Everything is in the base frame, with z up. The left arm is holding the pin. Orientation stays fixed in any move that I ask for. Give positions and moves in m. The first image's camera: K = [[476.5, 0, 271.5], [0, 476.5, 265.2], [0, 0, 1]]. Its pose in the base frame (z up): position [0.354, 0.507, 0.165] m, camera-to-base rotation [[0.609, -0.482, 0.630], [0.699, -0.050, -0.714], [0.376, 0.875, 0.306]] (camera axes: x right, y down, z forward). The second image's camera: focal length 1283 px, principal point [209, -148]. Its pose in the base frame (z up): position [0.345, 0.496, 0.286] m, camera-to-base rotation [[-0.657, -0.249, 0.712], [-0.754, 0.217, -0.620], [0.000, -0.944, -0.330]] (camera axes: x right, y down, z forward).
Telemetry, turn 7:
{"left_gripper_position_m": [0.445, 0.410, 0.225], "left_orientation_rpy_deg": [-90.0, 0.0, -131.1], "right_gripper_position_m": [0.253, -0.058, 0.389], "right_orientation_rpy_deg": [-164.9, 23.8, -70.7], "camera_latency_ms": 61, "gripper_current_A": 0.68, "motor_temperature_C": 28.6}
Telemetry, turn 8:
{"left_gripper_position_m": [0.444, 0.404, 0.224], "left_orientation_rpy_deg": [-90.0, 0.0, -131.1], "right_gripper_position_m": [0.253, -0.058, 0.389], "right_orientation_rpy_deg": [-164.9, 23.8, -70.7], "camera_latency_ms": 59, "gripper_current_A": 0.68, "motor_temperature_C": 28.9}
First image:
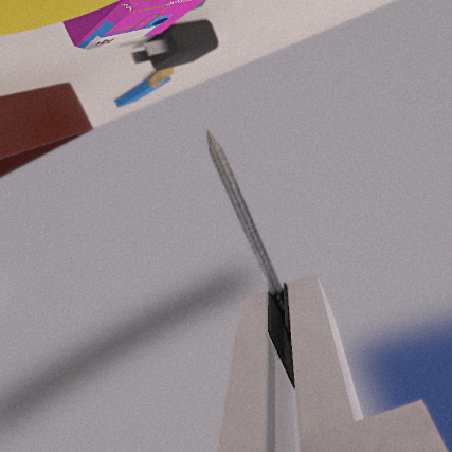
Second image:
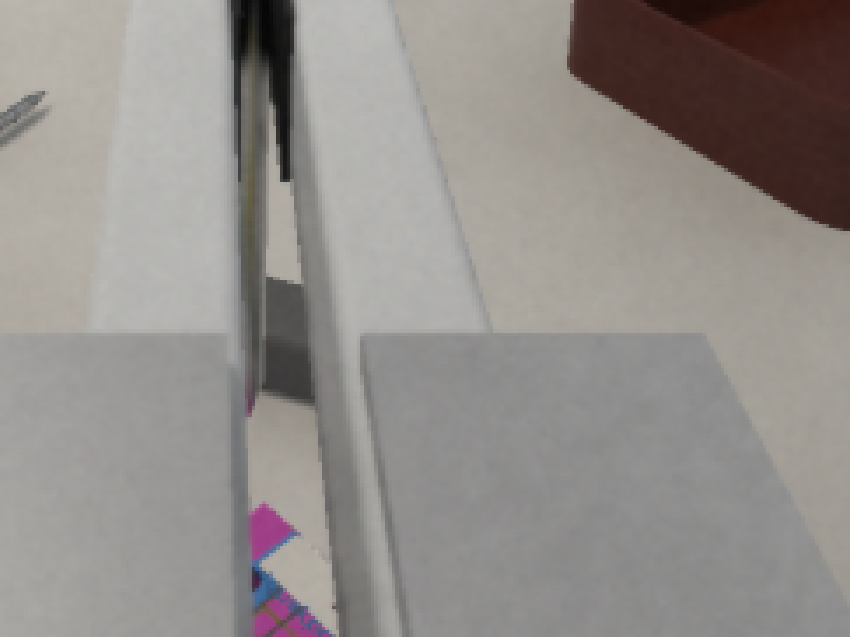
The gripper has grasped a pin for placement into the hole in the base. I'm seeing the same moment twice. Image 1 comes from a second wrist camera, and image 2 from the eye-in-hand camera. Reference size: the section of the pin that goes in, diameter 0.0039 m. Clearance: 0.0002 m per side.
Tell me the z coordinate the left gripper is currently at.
0.224 m

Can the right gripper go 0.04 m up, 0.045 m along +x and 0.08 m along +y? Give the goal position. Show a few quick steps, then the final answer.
Now at [0.253, -0.058, 0.389]
Move by [0.045, 0.080, 0.040]
x: 0.253 + 0.045 = 0.298
y: -0.058 + 0.080 = 0.022
z: 0.389 + 0.040 = 0.429
Answer: [0.298, 0.022, 0.429]

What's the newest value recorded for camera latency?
59 ms
